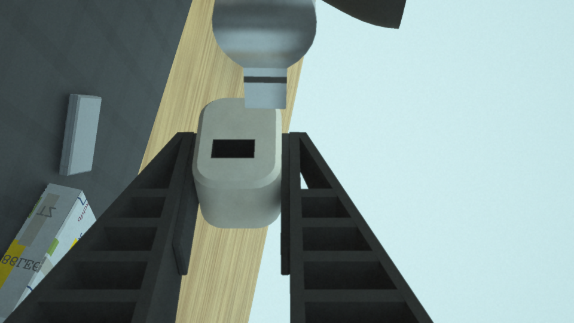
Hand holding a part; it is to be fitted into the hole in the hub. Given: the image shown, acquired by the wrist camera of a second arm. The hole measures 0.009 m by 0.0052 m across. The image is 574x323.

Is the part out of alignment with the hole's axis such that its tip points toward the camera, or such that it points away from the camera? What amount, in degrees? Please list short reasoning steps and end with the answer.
If it were straight, the part would be seen about 46° from end-on
It's seen about 51° from end-on
Its tail end leans 51 - 46 = 5° away from the camera, so its tip points toward the camera
=> Toward, 5 deg
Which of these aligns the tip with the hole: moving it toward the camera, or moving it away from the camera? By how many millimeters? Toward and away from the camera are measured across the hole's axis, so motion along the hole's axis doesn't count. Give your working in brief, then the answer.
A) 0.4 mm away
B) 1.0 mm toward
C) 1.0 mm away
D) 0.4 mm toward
Tip at (265, 102), hole at (233, 148)
Gap along the axis ≈ 11.8 mm
Pushed straight in, it lands at (267, 142)
Its miss has a component of 3.5 px away from the camera
Scale that way ≈ 3.57 px/mm
Offset = 3.5 / 3.57 = 1.0 mm
=> B
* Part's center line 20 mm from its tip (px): (265, 9)
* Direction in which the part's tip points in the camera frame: [-0.02, 0.70, 0.71]
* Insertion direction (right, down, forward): [0.00, 0.63, 0.77]
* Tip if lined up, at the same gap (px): (228, 108)
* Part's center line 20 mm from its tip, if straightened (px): (262, 15)
